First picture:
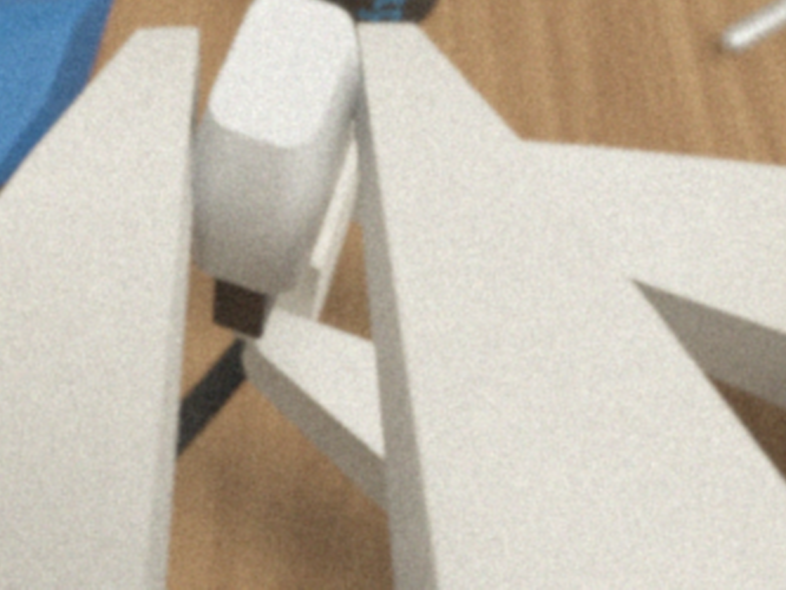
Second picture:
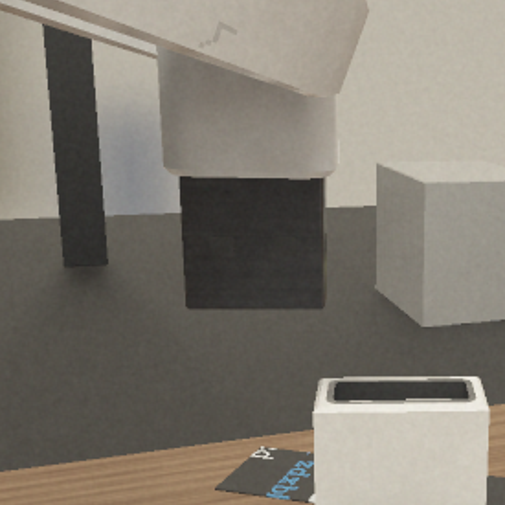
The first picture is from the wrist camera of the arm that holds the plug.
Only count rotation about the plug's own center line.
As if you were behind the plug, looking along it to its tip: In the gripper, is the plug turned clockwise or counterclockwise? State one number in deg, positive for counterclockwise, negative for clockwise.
-20.3
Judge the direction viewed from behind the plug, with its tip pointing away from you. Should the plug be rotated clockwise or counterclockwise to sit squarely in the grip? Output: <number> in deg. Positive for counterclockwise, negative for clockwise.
20.3
